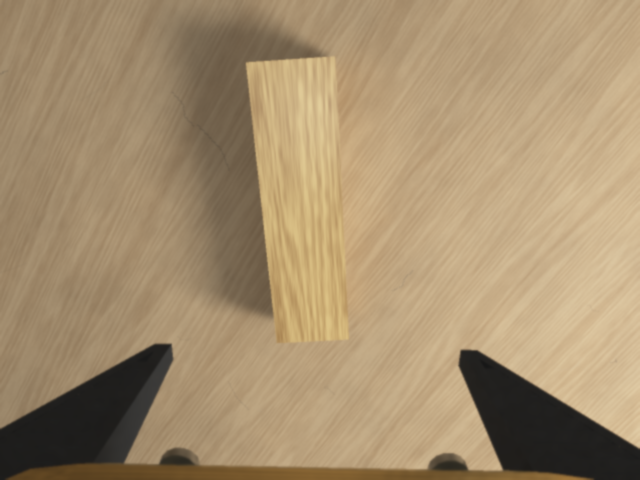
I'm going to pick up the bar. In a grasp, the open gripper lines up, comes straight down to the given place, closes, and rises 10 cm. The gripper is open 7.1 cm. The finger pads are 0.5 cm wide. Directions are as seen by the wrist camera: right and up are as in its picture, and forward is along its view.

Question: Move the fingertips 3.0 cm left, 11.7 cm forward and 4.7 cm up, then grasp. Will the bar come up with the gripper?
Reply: No.

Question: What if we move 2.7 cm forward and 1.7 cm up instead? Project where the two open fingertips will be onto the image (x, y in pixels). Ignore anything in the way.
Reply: [201, 274] and [432, 279]

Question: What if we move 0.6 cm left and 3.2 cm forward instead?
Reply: [185, 326] and [408, 331]

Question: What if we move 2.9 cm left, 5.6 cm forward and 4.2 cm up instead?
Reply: [145, 202] and [335, 206]

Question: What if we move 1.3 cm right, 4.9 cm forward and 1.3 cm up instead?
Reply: [253, 280] and [452, 284]

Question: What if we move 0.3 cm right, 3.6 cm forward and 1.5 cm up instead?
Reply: [219, 278] and [435, 283]

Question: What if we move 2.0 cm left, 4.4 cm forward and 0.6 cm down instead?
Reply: [155, 337] and [361, 341]
